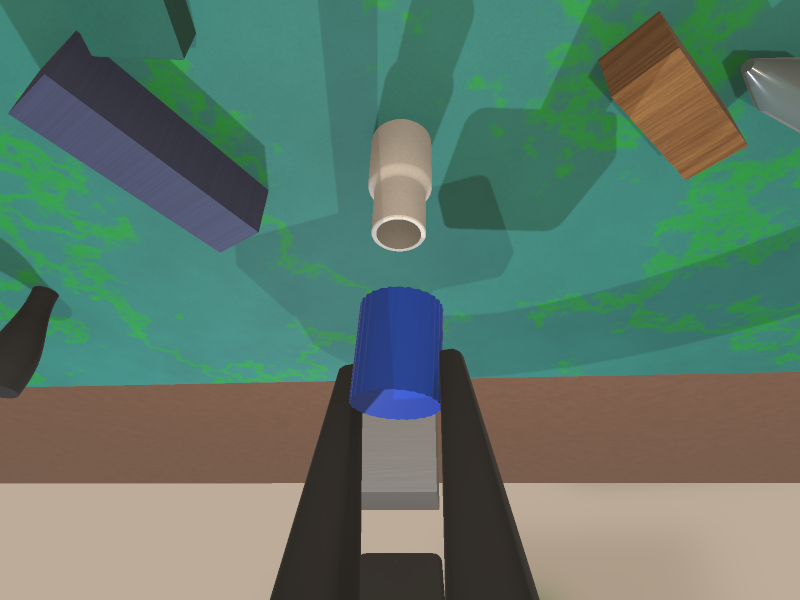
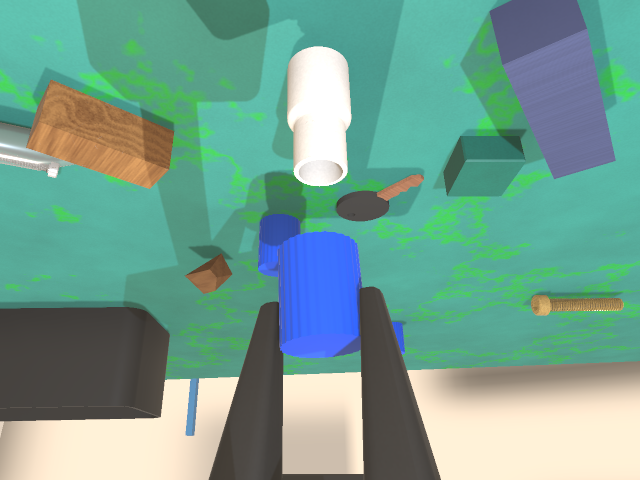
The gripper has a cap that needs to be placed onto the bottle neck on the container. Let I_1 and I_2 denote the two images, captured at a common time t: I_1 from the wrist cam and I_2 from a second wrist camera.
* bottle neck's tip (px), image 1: (398, 234)
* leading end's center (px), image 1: (401, 308)
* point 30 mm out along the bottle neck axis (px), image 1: (396, 325)
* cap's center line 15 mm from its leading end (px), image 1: (398, 362)
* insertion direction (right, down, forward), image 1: [0.02, -0.83, 0.55]
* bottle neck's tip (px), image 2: (320, 172)
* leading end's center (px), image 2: (317, 250)
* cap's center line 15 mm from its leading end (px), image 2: (321, 304)
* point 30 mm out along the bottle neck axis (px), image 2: (323, 269)
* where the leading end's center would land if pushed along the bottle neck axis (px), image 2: (316, 172)
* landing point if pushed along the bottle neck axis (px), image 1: (403, 235)

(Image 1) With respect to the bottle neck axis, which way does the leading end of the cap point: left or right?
right

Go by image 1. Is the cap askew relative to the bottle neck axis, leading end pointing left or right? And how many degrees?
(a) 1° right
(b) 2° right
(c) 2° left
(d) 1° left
b

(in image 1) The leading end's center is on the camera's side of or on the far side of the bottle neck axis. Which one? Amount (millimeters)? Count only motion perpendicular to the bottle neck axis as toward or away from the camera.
0 mm

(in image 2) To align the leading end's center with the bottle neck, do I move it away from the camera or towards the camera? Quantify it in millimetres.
0 mm
